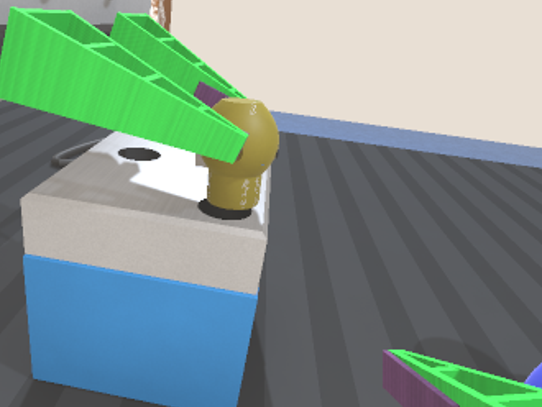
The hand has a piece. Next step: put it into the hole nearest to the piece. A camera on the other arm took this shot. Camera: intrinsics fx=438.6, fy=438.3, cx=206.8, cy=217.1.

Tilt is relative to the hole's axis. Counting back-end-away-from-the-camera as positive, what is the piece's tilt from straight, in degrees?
3.4 degrees

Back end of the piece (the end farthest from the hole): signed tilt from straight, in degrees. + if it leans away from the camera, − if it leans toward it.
3.4°

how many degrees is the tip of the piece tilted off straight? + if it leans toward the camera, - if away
+3.4°

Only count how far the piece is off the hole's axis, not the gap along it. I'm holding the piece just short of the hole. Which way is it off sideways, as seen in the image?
Right.

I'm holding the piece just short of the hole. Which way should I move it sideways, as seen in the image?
Left.

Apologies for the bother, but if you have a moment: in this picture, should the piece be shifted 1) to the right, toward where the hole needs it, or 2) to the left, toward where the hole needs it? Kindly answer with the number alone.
2

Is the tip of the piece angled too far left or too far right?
Too far right
